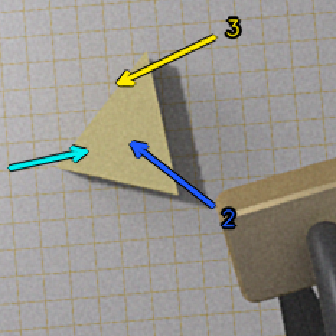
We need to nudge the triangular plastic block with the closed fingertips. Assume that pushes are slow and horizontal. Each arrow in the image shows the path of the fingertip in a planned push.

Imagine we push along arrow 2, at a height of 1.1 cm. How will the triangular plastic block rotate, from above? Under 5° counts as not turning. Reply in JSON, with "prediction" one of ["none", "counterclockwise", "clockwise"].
{"prediction": "clockwise"}
